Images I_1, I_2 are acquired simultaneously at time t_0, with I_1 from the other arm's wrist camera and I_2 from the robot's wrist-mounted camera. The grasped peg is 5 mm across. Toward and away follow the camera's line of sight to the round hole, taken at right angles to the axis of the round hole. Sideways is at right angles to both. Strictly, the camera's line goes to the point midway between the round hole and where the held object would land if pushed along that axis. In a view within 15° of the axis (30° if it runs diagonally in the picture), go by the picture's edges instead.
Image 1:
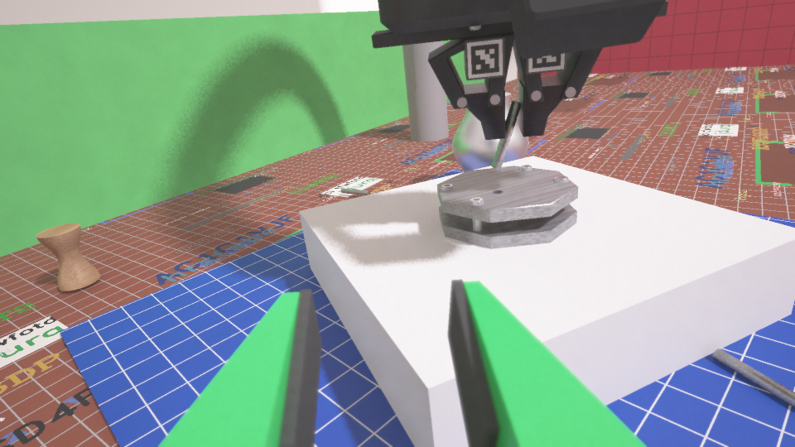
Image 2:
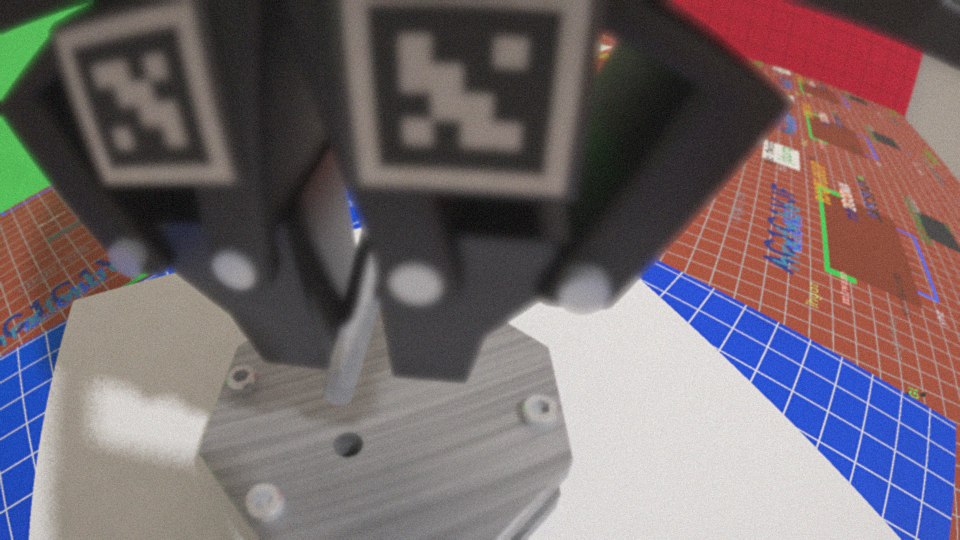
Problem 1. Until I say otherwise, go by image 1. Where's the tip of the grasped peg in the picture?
(496, 167)
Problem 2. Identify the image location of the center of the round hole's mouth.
(497, 192)
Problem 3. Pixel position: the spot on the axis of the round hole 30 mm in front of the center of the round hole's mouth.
(495, 135)
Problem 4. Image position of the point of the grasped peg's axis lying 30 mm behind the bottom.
(514, 110)
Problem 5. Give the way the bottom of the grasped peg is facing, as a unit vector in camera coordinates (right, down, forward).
[-0.21, 0.88, 0.42]
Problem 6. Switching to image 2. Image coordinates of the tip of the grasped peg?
(338, 392)
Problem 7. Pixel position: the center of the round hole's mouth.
(348, 444)
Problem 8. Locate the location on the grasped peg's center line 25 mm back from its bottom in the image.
(366, 286)
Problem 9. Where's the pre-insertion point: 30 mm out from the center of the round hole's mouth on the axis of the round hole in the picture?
(315, 325)
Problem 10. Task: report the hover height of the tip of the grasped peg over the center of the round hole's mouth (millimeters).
13 mm
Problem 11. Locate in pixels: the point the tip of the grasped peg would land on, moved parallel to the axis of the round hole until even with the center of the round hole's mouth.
(349, 435)
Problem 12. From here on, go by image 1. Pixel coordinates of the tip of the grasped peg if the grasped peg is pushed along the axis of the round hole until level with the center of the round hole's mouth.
(496, 190)
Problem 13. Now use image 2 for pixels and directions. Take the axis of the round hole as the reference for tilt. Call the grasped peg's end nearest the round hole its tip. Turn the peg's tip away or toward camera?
toward
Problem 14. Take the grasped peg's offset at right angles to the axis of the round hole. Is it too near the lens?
No
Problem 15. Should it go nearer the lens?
Yes
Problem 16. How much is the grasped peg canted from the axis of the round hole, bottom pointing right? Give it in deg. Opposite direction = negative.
-16
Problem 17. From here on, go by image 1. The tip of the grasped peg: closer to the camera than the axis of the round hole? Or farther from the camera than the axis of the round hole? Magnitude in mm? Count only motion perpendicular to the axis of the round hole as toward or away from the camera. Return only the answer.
farther, 2 mm
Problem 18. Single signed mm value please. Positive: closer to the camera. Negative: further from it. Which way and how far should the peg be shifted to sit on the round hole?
2
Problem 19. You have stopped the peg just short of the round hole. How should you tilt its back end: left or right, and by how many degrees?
Left, 19°
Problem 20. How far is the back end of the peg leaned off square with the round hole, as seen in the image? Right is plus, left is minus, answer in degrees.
19°
